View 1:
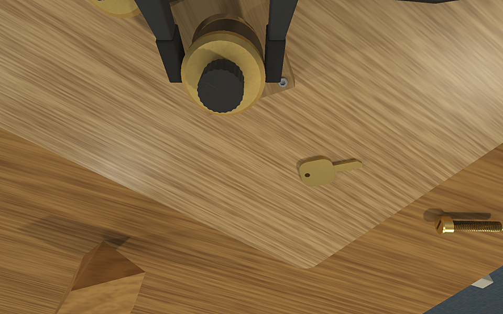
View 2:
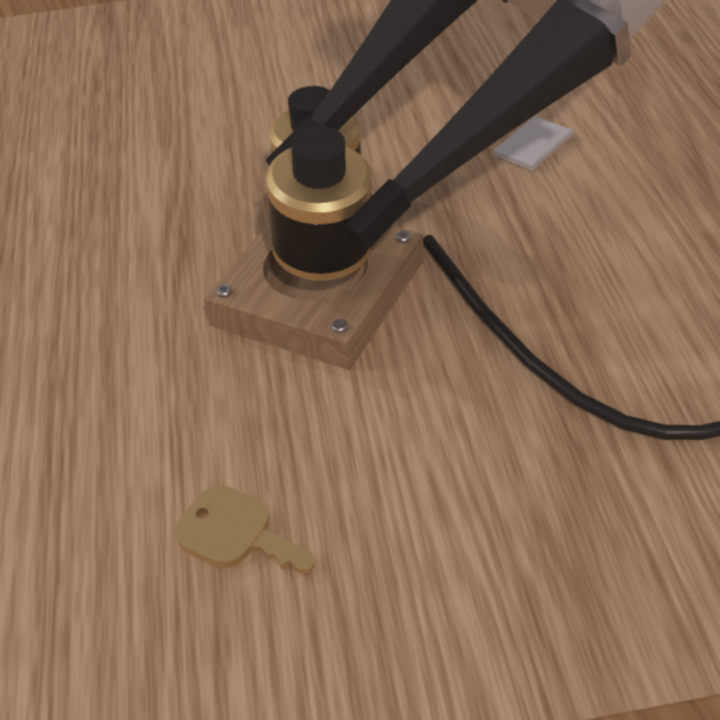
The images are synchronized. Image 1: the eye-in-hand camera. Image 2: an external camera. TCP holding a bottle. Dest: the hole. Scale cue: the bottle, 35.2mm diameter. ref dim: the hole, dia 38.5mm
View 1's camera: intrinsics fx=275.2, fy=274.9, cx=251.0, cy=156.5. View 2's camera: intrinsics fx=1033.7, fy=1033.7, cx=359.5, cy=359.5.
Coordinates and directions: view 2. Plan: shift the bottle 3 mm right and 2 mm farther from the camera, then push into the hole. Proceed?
No. That move goes the wrong way. Tilt the bottle's tail end 4 degrees left and 5 degrees farther from the camera, pivoting on its leading end. Shift the bottle 3 mm left and 2 mm farther from the camera. Then guide it straight in.
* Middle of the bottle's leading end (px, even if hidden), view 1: x=228, y=54
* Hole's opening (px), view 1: x=226, y=52
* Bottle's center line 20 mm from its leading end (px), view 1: x=225, y=67
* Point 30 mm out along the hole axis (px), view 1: x=214, y=71
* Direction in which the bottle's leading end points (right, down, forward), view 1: [0.00, -0.60, 0.80]
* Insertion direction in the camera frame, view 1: [0.11, -0.59, 0.80]
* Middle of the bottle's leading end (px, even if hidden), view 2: x=321, y=248
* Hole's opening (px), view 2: x=315, y=264
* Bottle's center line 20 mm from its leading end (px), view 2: x=320, y=207
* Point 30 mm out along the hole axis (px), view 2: x=307, y=197
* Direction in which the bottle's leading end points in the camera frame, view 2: [-0.01, 0.63, 0.78]
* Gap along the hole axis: 8 mm
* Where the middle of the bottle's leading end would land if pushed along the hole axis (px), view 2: x=323, y=265
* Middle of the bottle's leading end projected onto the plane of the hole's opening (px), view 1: x=231, y=49
